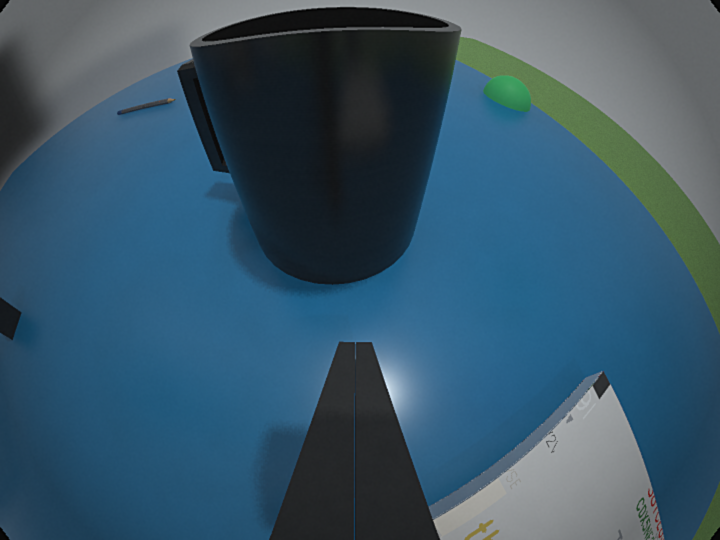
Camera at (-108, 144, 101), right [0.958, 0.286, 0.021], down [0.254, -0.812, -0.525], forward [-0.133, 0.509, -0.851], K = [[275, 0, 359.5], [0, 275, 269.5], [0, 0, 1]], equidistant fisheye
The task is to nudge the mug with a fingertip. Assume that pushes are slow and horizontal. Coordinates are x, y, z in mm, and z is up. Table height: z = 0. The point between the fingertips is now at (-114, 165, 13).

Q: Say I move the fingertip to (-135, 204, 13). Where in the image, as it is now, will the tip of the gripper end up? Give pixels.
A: (332, 245)

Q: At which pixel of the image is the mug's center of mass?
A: (317, 145)

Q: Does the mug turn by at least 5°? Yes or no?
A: No

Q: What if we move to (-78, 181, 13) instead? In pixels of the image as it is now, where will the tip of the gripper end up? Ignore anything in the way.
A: (466, 338)

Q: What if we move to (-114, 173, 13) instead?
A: (362, 332)

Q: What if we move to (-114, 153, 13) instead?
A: (344, 389)

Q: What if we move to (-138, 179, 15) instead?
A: (300, 295)

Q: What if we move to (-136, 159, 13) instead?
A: (287, 351)

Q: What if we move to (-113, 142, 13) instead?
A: (336, 422)
